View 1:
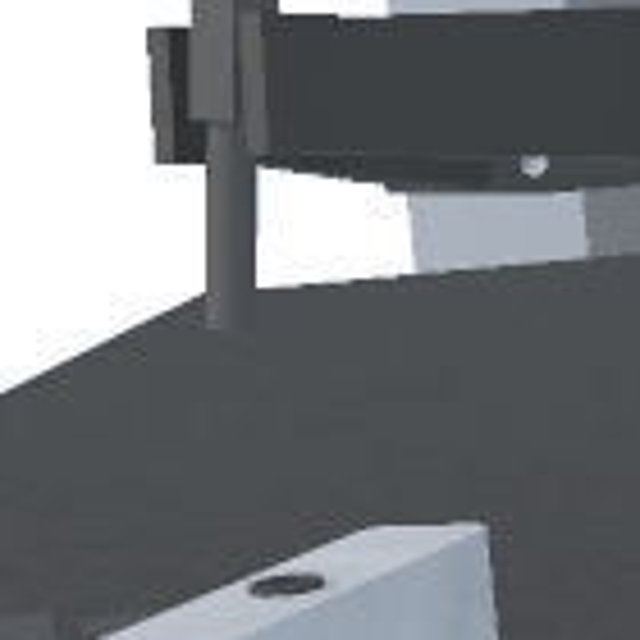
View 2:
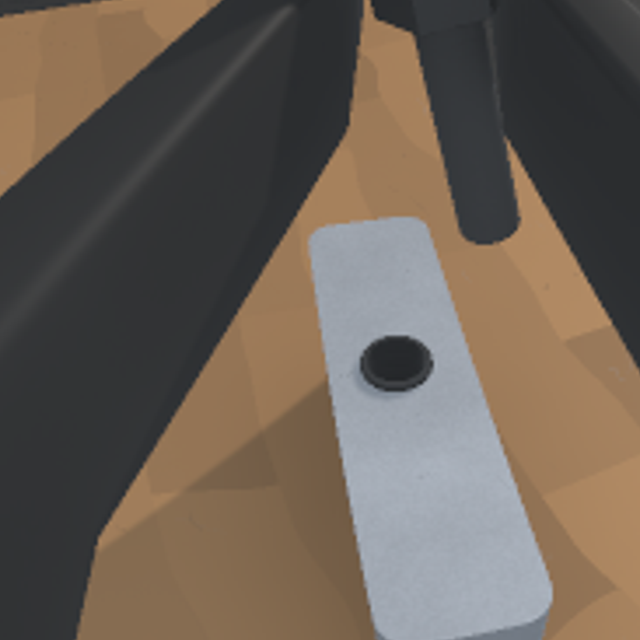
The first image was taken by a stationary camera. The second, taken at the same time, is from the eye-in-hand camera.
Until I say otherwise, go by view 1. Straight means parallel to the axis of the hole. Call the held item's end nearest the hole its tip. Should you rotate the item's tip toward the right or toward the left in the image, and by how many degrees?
Toward the right, 8°

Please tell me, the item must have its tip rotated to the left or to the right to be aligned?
To the right.

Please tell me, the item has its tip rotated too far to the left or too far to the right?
Too far to the left.

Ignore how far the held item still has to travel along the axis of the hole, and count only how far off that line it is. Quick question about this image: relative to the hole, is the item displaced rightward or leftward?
It's displaced leftward.

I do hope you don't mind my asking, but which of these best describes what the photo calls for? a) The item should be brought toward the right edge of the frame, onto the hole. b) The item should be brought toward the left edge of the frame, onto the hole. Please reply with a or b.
a

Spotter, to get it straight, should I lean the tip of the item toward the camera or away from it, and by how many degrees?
Toward the camera, 7°

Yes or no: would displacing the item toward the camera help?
Yes
